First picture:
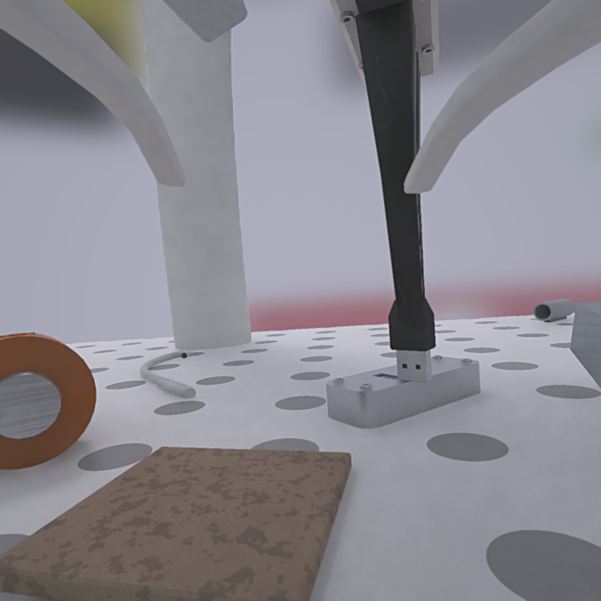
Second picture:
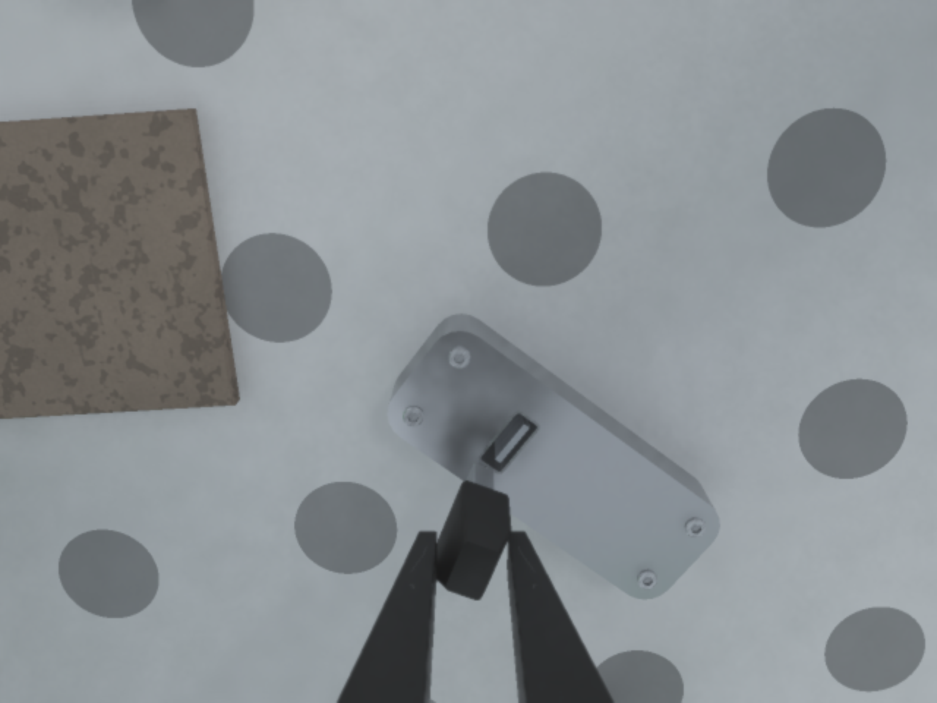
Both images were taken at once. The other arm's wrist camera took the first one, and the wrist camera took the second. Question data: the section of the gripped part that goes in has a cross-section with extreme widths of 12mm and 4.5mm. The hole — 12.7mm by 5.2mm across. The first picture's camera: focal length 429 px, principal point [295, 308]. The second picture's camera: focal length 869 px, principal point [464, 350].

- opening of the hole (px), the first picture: [388, 376]
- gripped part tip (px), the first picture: [414, 380]
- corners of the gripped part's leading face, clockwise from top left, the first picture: [397, 380], [402, 377], [432, 380], [427, 382]
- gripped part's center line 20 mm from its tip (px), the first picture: [411, 327]
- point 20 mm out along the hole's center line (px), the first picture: [385, 327]
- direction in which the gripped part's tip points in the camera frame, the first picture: [0.07, 1.00, 0.05]
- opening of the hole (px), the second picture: [508, 442]
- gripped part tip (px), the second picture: [473, 491]
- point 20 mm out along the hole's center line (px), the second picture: [512, 486]
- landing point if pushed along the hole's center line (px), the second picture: [473, 490]
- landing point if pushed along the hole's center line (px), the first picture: [414, 380]

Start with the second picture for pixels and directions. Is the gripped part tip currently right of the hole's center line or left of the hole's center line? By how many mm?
left, 7.5 mm

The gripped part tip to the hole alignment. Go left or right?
right

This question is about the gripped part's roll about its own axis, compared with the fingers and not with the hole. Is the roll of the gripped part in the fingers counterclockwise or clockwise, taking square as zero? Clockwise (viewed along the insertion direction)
clockwise

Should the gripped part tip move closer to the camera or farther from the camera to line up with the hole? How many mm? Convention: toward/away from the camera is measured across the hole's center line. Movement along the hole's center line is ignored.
closer, 10.3 mm

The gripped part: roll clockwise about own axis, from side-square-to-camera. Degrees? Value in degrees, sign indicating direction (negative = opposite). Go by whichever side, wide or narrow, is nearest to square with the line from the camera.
21

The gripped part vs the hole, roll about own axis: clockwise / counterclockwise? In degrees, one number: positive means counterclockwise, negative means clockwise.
16
